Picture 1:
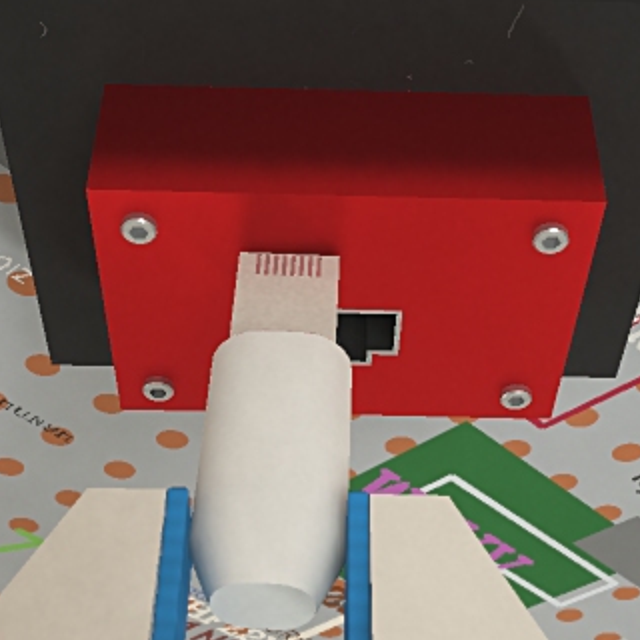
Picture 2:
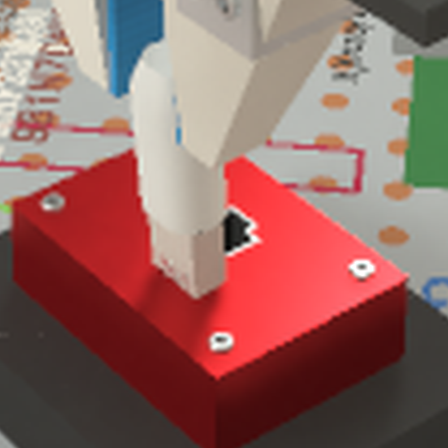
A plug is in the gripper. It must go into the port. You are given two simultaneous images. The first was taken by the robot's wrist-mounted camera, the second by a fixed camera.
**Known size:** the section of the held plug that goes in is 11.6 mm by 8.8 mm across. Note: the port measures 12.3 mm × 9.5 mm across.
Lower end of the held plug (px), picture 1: x=289, y=273
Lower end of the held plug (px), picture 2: x=190, y=273

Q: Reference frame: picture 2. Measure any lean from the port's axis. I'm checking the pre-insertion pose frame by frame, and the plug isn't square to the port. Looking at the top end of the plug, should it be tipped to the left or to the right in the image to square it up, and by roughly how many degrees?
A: To the right, about 4°

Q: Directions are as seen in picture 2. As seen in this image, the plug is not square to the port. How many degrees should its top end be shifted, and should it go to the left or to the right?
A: 4 degrees, to the right
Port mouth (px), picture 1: x=345, y=331
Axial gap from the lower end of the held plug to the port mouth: 1 mm

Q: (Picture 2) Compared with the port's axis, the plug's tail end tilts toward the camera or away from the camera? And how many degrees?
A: Toward, 5°

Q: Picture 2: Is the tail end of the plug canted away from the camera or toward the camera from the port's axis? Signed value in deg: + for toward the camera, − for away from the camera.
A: 5
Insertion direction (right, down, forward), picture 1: [0.01, -0.77, 0.64]
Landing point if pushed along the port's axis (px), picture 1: x=289, y=270
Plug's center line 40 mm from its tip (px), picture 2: x=174, y=90
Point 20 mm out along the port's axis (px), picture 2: x=216, y=136

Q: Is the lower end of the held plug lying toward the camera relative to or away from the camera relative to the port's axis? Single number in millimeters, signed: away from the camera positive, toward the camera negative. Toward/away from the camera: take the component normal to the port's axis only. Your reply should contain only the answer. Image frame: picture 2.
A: -12

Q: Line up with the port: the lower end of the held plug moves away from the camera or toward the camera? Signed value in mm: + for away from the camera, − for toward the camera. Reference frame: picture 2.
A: 12
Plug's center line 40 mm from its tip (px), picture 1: x=267, y=549
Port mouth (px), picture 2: x=216, y=230
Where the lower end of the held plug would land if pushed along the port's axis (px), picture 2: x=190, y=275
